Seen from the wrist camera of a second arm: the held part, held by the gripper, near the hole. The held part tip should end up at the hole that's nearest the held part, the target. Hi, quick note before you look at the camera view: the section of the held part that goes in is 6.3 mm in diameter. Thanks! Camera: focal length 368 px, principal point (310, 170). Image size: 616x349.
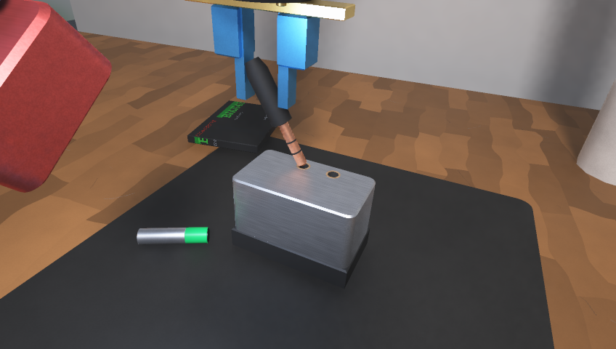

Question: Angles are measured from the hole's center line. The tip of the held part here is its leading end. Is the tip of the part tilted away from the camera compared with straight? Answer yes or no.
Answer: no
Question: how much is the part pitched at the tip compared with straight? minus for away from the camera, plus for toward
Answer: +11°
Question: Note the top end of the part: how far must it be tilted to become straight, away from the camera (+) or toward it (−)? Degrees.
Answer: -11°
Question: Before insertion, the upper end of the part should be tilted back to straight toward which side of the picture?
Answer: Right
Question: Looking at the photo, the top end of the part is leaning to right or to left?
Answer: left
